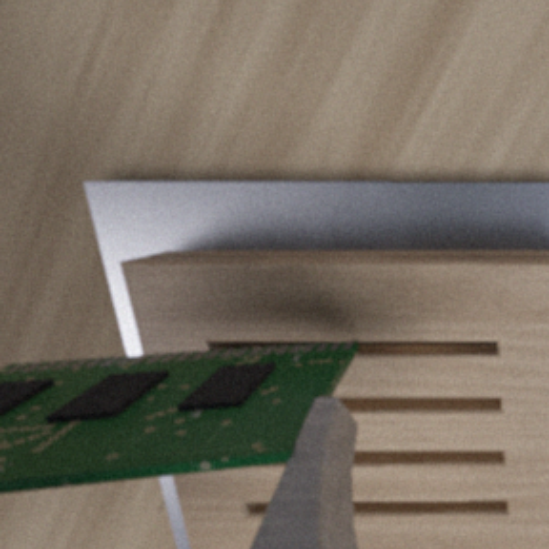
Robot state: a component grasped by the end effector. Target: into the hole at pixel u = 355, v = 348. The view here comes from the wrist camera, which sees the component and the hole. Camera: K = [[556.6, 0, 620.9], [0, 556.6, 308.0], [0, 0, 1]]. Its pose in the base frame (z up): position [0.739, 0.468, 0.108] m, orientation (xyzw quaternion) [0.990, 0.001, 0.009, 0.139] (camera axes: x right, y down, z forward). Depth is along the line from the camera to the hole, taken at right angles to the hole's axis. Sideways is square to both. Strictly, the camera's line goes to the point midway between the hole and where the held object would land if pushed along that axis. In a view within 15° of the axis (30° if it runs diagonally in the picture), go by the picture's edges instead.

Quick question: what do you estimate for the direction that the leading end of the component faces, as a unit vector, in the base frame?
[-0.20, 0.04, -0.98]
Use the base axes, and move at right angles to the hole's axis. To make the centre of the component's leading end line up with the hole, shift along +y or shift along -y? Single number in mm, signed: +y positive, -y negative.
-1.5
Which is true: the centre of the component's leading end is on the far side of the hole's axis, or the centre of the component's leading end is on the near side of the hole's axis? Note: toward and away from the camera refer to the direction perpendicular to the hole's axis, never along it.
Far side
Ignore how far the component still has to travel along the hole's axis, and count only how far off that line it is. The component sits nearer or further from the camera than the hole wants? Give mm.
Further, 18.4 mm.
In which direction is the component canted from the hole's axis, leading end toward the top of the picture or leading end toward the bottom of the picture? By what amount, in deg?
Up, 8°
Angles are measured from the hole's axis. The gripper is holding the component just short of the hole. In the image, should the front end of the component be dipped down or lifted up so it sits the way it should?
down
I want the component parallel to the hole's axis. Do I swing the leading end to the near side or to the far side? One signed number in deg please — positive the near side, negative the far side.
+9
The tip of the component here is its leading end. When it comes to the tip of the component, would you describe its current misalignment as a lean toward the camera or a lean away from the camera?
Away
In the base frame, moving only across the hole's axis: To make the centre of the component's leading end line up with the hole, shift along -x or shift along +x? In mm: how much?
+x, 22.2 mm
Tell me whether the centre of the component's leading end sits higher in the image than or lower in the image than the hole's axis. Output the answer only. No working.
Higher
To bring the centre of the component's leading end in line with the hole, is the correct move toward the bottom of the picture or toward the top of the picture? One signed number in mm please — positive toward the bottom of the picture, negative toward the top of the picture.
+12.6
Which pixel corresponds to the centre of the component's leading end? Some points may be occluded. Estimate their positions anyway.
[196, 355]
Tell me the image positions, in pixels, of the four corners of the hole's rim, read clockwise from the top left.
[209, 342], [497, 341], [497, 355], [212, 355]
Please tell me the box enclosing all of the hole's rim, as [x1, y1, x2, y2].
[209, 341, 497, 355]
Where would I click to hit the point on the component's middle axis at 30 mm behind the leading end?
[66, 457]
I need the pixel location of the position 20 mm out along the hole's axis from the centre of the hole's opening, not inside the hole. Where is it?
[292, 397]
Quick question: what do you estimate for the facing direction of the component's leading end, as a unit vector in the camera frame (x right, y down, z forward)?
[-0.22, -0.31, 0.93]
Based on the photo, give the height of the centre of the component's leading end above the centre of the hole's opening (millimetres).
7.1 mm
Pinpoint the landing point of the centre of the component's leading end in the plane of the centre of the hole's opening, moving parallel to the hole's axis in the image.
[225, 340]
